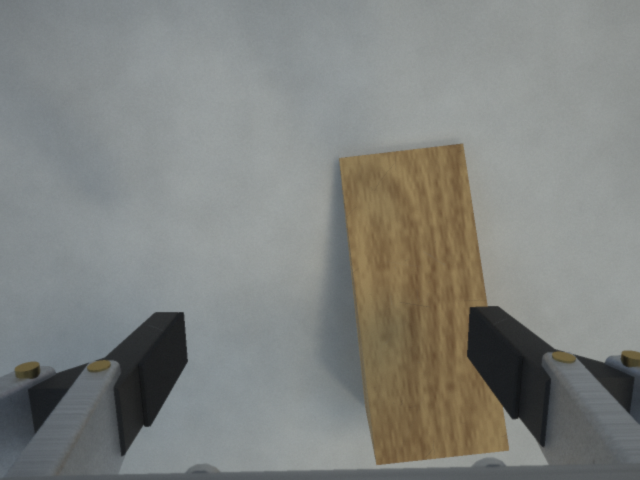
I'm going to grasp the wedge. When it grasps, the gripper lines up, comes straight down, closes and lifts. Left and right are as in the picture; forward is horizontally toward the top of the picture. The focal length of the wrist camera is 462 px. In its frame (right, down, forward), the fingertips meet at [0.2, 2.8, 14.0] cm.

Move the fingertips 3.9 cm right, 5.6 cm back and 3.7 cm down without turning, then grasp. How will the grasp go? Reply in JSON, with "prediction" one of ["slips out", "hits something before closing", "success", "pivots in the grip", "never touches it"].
{"prediction": "success"}

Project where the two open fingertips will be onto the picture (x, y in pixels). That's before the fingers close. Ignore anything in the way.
[314, 429] and [523, 425]

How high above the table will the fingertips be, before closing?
1.9 cm

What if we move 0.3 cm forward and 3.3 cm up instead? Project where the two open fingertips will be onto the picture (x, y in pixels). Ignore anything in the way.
[147, 383] and [514, 376]

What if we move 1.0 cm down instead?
[194, 324] and [458, 319]

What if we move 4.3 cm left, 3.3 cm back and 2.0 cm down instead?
[85, 401] and [324, 397]

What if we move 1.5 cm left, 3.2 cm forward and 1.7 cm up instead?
[99, 246] and [437, 241]
